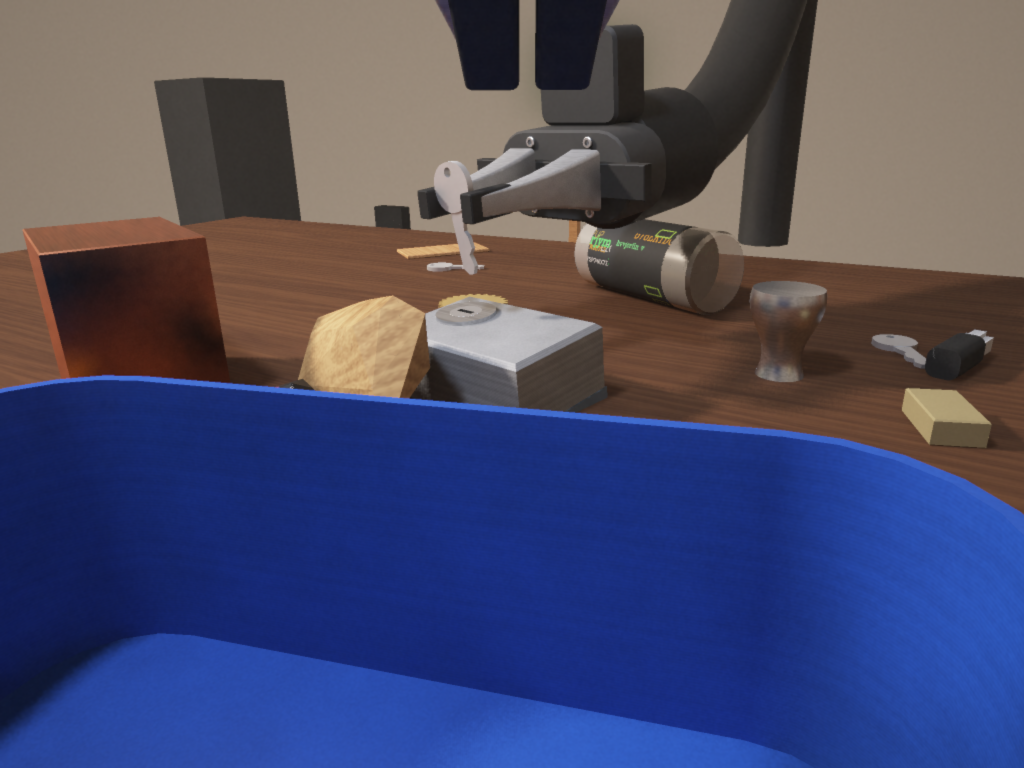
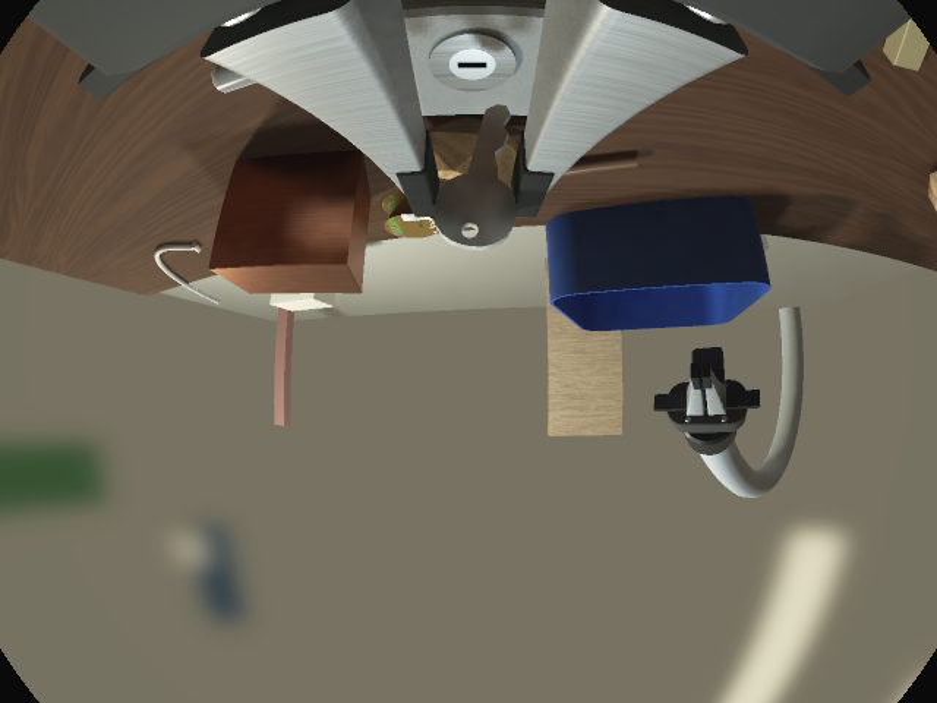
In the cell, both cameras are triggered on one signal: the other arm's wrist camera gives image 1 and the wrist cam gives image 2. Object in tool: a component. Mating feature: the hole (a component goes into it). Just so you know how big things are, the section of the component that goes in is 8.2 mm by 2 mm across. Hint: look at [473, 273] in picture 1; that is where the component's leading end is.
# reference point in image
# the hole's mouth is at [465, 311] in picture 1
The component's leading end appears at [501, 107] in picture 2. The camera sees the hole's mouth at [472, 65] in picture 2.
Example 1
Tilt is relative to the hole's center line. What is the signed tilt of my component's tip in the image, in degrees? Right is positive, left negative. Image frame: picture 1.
7°
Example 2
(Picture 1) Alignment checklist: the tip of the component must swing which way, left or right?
left
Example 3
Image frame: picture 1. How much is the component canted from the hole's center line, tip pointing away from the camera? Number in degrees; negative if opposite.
-11
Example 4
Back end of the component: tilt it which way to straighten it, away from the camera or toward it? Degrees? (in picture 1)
Toward the camera, 11°
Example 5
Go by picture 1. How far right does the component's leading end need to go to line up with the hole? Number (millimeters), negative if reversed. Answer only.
-5.0
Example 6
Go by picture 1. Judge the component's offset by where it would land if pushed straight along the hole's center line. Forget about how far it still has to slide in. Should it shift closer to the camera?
No
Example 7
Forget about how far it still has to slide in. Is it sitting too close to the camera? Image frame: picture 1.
Yes
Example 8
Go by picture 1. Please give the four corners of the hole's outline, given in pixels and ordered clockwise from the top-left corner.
[456, 310], [461, 308], [475, 312], [470, 313]
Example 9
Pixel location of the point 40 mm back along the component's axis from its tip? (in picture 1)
[450, 176]
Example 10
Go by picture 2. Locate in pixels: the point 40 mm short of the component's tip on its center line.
[471, 226]
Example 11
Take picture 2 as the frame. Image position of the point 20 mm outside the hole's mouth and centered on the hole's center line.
[472, 109]
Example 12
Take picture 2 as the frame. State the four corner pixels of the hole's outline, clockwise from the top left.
[457, 62], [486, 62], [486, 67], [457, 68]
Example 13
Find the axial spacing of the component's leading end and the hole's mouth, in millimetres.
18.1 mm
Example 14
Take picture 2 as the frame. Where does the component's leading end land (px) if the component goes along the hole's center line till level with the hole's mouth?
[499, 67]
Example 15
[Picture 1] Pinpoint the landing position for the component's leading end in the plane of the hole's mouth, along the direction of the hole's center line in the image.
[477, 315]
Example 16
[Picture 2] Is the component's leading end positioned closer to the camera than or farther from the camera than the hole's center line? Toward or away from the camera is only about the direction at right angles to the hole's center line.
Farther
